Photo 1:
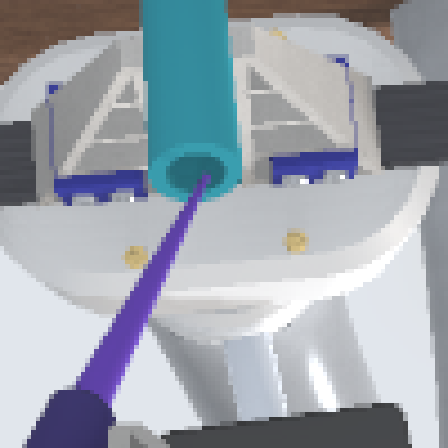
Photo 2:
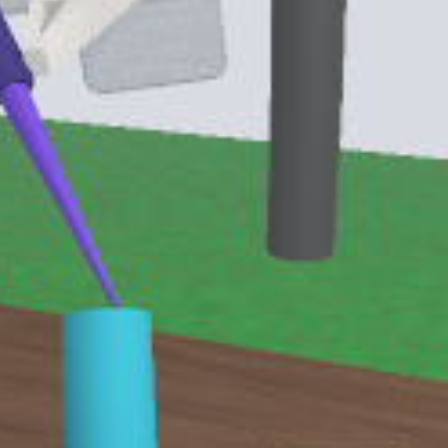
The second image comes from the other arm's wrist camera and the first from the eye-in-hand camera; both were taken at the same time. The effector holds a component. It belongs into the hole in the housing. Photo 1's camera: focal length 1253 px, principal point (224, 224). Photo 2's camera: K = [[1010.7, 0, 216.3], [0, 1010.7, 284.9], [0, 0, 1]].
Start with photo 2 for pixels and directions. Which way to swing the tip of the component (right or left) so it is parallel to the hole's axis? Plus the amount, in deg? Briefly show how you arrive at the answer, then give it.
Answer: Tip at (116, 306)
30 mm back along its center line: (41, 151)
If it were straight, that would be at (109, 124)
The difference has a component of 70.2 px left
At about 6.16 px/mm, that's 70.2 / 6.16 = 11.4 mm
Its tail end leans asin(11.4 / 30) = 22° that way, so its tip points right
=> 22 degrees left
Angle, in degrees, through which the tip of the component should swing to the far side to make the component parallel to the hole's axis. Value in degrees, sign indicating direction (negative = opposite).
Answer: 10
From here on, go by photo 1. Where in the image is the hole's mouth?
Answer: (195, 173)
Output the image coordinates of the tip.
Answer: (206, 175)
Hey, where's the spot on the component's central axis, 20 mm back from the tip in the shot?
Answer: (154, 275)
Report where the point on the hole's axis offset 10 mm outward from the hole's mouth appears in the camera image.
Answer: (199, 228)
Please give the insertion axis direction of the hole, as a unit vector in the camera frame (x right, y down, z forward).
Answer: [-0.07, -0.80, 0.59]
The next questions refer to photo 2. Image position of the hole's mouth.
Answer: (106, 316)
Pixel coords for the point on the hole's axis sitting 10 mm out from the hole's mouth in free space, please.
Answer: (104, 253)
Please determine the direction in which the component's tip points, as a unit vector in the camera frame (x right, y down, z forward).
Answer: [0.44, 0.85, -0.29]
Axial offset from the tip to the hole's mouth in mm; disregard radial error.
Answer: 1.7 mm
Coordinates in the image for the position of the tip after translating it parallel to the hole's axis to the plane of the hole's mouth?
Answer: (117, 317)
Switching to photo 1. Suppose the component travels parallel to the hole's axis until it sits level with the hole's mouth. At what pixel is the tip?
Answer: (205, 166)
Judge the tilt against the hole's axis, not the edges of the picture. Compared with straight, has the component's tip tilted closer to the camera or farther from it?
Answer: Farther from the camera.
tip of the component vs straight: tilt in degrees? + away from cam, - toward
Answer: +8°
